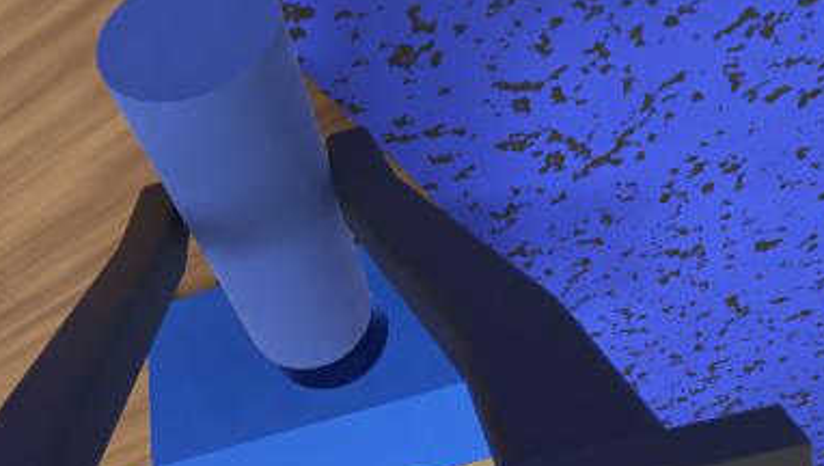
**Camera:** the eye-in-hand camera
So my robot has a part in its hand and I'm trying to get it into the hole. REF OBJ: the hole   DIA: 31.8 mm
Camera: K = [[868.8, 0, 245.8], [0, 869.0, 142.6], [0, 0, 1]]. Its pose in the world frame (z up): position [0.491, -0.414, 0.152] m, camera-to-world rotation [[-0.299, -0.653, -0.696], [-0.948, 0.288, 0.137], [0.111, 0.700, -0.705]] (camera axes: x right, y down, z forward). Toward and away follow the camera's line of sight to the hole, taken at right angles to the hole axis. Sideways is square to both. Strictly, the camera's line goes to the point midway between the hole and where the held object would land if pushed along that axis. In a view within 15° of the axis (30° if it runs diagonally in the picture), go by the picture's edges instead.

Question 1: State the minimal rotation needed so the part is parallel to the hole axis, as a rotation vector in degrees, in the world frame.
[0, 4, 5]
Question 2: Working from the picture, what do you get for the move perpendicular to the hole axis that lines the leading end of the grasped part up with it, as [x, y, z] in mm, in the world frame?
[0.0, -0.1, -5.1]
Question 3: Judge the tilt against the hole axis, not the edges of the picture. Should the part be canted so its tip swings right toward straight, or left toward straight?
Right
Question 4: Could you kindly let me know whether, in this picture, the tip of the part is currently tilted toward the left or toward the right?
The tip is tilted toward the left.
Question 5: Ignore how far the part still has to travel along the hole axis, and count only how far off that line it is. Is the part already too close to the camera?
Yes
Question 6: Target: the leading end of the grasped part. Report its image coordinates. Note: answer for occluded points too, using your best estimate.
[308, 308]
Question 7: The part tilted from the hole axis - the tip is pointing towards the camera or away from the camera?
Away
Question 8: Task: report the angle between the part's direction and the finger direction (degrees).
64°
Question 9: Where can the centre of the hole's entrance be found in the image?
[328, 332]
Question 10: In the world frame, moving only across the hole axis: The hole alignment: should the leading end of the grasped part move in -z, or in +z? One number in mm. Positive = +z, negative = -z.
-5.1
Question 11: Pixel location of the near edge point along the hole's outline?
[356, 380]
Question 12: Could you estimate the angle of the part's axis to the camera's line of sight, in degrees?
30°
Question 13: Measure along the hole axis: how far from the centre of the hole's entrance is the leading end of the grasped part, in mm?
20.9 mm
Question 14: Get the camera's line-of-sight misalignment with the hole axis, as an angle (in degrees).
33°
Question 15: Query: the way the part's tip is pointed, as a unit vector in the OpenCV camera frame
[0.26, 0.61, 0.75]
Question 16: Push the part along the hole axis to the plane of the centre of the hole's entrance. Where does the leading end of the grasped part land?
[331, 349]
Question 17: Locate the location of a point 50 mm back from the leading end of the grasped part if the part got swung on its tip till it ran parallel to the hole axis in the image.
[235, 182]
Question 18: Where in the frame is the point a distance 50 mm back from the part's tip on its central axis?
[256, 190]
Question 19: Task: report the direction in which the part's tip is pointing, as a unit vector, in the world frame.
[-1.00, 0.03, -0.07]
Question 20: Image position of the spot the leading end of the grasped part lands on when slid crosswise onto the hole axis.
[305, 291]
